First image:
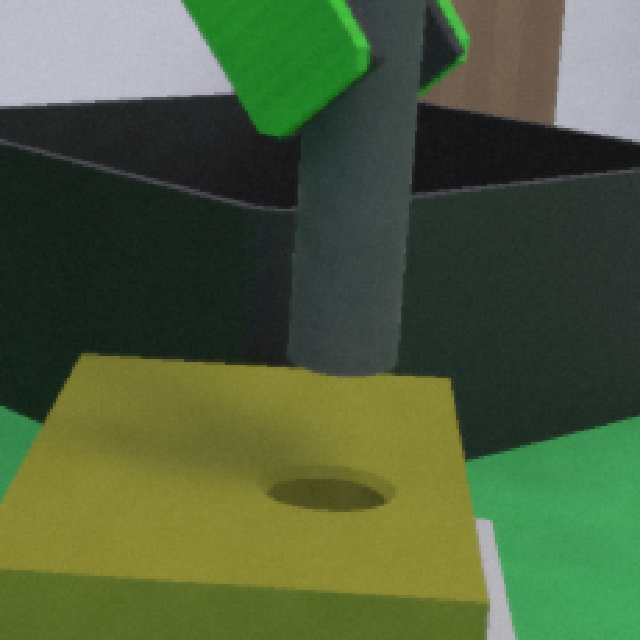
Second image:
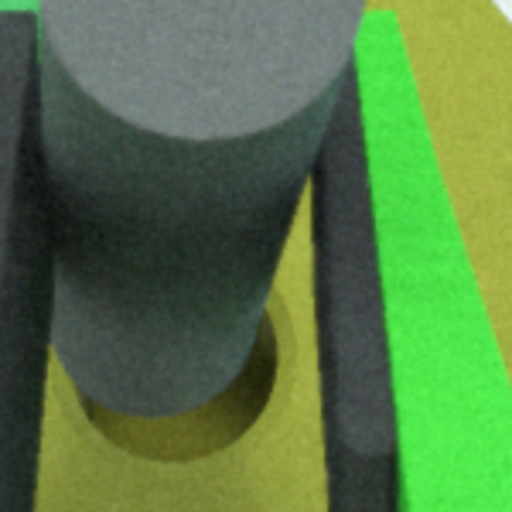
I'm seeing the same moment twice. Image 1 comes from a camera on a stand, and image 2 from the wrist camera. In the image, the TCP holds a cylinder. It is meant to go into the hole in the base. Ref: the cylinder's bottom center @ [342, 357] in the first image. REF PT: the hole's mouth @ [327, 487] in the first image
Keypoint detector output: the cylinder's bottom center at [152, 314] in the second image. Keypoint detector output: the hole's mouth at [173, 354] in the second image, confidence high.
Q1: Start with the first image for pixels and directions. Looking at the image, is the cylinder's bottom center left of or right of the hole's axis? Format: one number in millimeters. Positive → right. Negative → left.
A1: +1
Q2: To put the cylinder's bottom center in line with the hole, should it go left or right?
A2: Left
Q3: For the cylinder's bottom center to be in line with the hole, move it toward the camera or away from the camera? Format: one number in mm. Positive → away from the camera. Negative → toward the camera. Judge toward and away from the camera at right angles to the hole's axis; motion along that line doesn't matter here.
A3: 0
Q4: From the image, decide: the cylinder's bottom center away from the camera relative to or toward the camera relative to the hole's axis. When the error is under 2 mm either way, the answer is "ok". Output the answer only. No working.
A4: ok
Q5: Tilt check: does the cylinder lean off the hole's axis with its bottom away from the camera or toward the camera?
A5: Away
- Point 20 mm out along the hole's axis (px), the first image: [337, 333]
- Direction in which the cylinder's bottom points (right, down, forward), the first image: [-0.06, 0.95, 0.31]
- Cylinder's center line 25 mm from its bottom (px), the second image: [165, 224]
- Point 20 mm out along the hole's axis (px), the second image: [163, 313]
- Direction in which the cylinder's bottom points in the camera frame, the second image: [-0.07, 0.29, 0.95]
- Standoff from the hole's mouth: 17 mm
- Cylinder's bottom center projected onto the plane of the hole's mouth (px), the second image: [161, 349]
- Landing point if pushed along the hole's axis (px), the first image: [333, 486]
